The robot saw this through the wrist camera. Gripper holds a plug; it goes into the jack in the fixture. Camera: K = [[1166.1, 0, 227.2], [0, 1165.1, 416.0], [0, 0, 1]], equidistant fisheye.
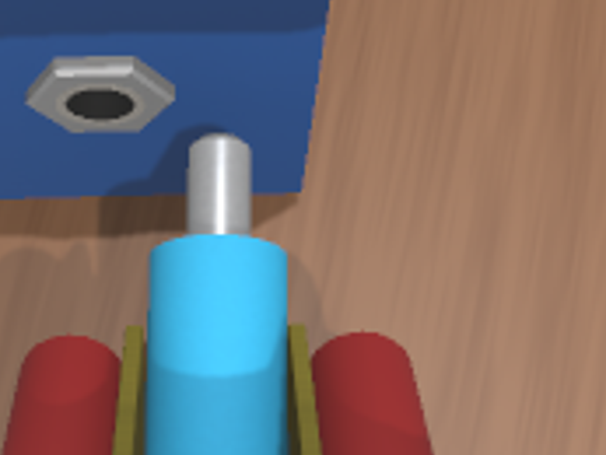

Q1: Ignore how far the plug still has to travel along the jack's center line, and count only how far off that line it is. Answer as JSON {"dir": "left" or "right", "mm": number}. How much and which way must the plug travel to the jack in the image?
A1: {"dir": "left", "mm": 11}
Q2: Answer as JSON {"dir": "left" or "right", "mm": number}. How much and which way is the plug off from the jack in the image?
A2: {"dir": "right", "mm": 11}
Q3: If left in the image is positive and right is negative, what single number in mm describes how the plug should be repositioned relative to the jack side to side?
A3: +11 mm
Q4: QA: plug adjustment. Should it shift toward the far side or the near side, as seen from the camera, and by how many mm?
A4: Near side, 5 mm
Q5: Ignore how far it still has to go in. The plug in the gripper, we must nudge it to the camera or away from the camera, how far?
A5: To the camera, 5 mm.
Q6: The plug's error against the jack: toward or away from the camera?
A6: Away
